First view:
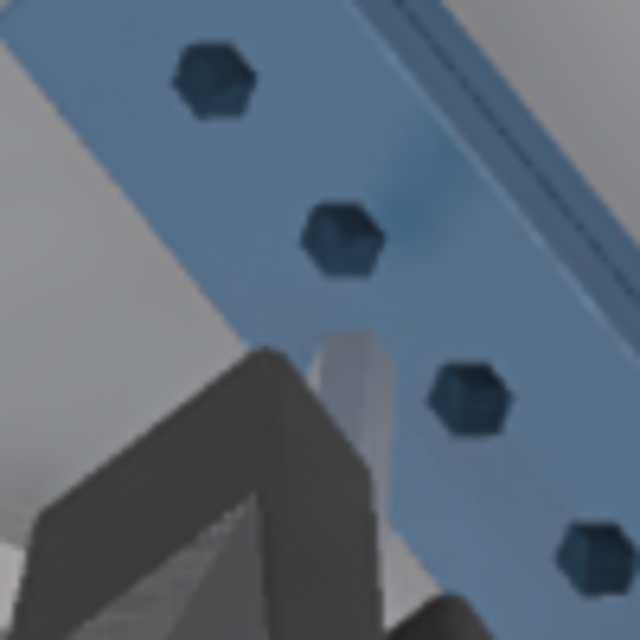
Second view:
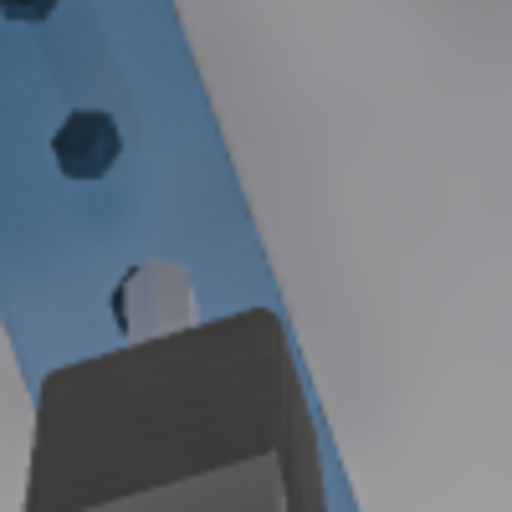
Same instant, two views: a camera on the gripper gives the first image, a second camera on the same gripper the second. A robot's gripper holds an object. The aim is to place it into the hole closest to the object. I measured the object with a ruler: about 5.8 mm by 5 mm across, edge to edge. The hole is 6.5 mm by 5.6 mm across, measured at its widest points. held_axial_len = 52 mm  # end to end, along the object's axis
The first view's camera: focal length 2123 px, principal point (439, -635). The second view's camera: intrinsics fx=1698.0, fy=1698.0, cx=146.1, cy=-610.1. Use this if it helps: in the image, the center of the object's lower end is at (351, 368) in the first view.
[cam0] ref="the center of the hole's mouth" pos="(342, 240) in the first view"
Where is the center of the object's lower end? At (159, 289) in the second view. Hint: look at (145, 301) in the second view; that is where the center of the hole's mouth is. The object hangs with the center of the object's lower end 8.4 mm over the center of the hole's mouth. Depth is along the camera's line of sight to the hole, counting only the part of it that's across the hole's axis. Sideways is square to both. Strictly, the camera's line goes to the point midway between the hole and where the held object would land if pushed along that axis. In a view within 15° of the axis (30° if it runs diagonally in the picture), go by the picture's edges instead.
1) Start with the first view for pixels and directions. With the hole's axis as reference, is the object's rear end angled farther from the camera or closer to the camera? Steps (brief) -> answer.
Leading end at (351, 368)
10 mm back along its center line: (344, 442)
If it were straight, that would be at (318, 465)
The difference has a component of 28.8 px closer to the camera
At about 14.81 px/mm, that's 28.8 / 14.81 = 1.9 mm
Its rear end leans asin(1.9 / 10) = 11° that way, so its leading end points farther from the camera
Final answer: Closer
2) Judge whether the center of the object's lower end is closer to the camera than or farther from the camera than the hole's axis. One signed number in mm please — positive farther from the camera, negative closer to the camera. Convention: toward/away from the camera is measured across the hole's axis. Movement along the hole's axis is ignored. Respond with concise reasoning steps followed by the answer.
The first view: leading end at (351, 368), hole at (342, 240)
The second view: leading end at (159, 289), hole at (145, 301)
Let g be the gap along the axis, d the offset away from the first view's camera, and s the offset to the right in the first view
s ≈ 3.5 mm
In the first view it looks 6.9 mm out along the axis: 0.53 g + 0.85 d - 0.02 s = 6.9
In the second view it looks -0.1 mm out along the axis: 0.45 g - 0.34 d - 0.82 s = -0.1
Solving: g = 8.4 mm, d = 3.0 mm
Final answer: 3.0
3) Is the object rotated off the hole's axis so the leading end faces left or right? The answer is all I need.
Left
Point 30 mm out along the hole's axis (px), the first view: (231, 529)
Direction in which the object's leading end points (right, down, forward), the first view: [0.01, 0.02, 1.00]
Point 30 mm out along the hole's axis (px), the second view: (255, 493)
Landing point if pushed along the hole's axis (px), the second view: (133, 247)
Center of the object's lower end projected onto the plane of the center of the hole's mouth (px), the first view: (376, 296)
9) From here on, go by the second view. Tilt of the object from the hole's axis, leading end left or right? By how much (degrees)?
Right, 12°
